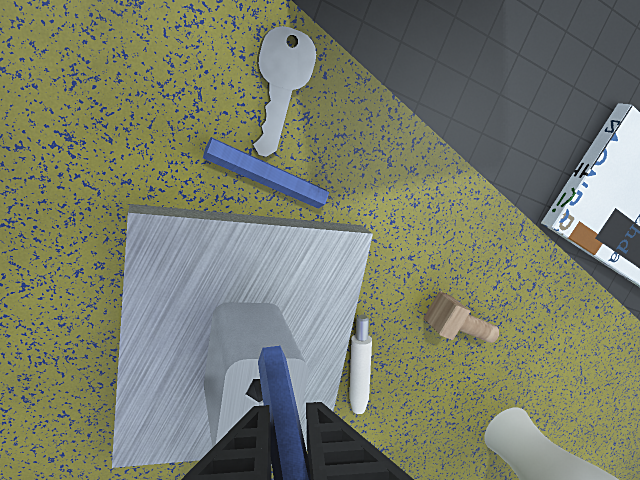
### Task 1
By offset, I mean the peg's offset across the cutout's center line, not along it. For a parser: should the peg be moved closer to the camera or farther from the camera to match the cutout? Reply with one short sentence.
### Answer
It should be moved farther from the camera.
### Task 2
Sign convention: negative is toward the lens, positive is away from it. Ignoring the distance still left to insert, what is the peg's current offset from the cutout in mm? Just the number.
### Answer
-17.6
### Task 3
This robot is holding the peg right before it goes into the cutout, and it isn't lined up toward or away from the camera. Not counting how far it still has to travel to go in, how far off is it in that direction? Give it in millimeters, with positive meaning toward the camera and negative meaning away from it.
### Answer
+17.6 mm
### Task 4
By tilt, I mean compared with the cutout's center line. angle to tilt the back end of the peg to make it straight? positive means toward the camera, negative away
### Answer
+2.8°
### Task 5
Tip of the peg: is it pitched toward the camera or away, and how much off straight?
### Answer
Toward, 2.8°
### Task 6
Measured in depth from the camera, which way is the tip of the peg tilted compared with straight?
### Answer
Toward the camera
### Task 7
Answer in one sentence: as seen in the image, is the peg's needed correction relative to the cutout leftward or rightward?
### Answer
Its needed correction is leftward.
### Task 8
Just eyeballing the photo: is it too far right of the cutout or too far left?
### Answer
It's too far right.
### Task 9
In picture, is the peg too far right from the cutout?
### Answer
Yes
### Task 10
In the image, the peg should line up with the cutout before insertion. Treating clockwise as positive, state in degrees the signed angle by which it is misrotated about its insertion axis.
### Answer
-11.5°
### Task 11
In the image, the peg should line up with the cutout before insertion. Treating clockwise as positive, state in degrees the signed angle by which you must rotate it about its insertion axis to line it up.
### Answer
+11.5°
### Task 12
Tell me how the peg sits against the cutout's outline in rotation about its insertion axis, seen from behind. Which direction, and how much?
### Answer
Counterclockwise, 11.5 degrees
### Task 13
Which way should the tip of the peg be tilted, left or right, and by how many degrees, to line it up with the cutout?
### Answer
Left, 6.6 degrees
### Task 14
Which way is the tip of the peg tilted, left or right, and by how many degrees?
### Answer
Right, 6.6 degrees
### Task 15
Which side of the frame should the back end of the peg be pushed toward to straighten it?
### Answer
Right
